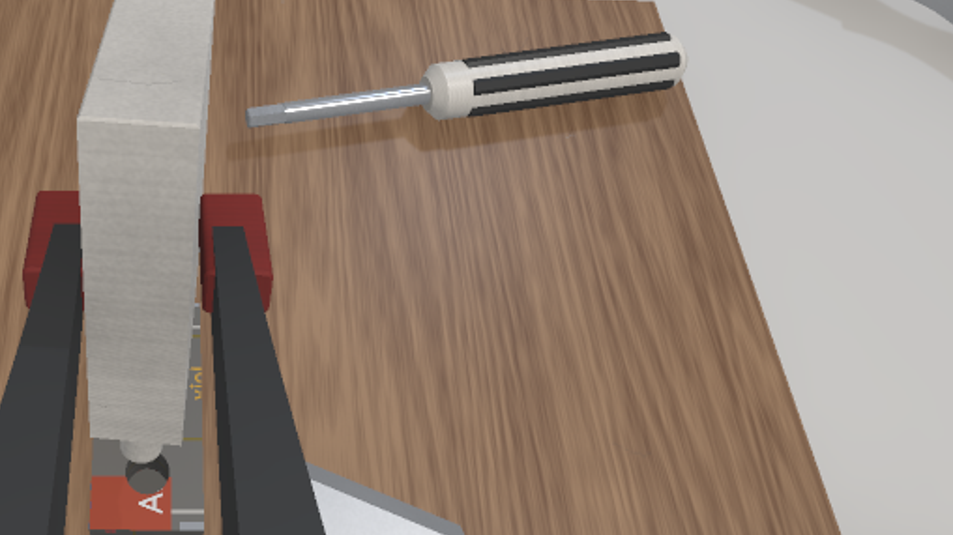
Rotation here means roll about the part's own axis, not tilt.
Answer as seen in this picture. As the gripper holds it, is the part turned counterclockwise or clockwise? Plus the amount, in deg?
clockwise, 5°
